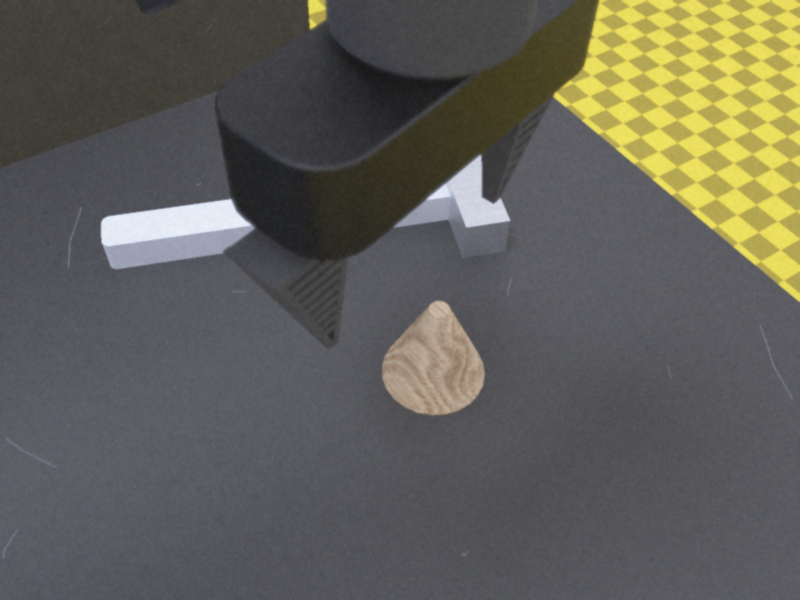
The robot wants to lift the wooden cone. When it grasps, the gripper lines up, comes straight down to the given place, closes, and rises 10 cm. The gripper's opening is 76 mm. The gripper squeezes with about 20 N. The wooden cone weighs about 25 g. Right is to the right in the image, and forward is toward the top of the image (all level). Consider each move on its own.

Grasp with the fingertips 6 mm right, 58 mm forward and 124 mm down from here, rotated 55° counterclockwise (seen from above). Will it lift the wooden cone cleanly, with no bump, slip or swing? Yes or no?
No

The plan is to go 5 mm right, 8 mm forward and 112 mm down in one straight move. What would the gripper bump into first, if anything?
Nothing

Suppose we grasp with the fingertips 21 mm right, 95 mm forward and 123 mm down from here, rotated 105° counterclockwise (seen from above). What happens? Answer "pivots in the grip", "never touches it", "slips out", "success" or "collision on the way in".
never touches it

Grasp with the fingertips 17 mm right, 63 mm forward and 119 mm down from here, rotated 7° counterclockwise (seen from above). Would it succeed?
Yes.

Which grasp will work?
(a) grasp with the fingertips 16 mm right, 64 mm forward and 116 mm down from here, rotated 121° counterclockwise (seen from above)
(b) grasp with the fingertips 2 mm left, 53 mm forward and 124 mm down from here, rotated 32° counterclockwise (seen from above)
(a)

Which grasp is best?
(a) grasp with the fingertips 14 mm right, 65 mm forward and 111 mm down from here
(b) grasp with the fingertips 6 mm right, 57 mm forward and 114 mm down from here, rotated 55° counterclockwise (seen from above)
(a)

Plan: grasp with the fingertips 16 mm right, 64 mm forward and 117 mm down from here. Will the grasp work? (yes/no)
yes

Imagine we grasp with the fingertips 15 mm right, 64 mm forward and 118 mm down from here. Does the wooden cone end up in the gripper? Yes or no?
Yes

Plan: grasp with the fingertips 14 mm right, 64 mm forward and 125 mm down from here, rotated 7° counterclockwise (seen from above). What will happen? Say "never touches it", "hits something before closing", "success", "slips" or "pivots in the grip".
success
